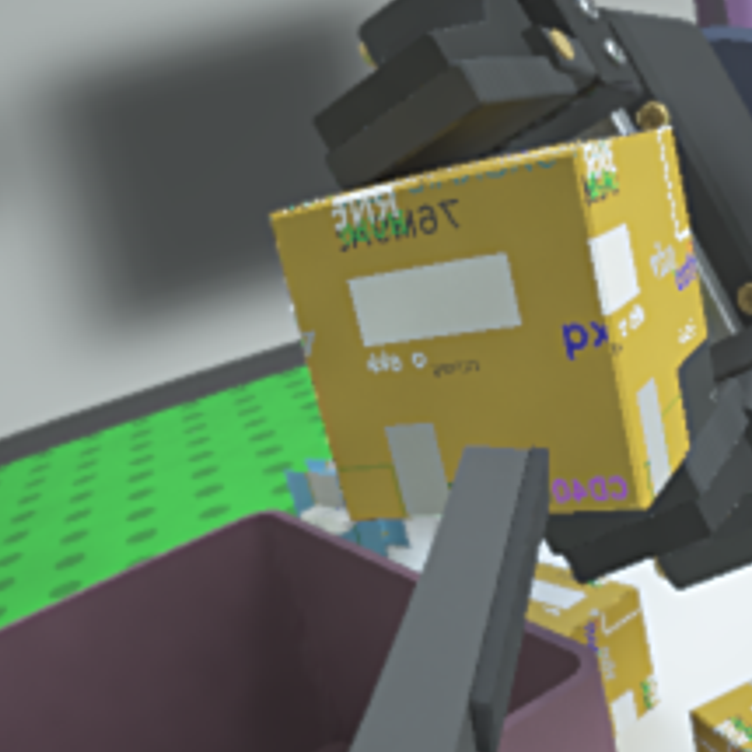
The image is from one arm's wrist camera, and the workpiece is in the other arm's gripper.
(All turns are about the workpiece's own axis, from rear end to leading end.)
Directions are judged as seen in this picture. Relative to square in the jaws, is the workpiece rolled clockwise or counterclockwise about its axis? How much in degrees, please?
clockwise, 19°

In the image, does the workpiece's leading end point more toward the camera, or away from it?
toward
